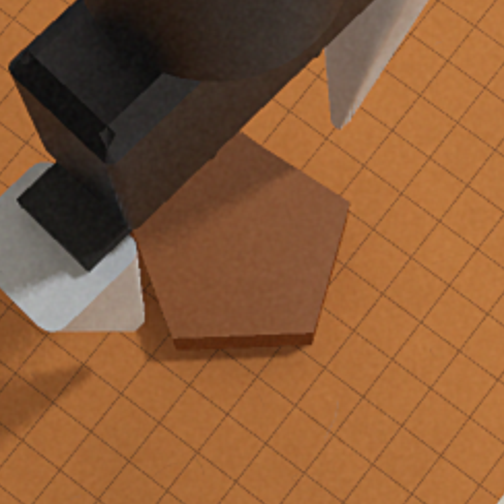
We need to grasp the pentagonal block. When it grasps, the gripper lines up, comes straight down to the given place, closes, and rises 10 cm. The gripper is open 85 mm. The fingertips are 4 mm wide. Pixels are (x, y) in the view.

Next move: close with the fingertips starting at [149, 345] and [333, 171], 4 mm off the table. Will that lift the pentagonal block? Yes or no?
Yes
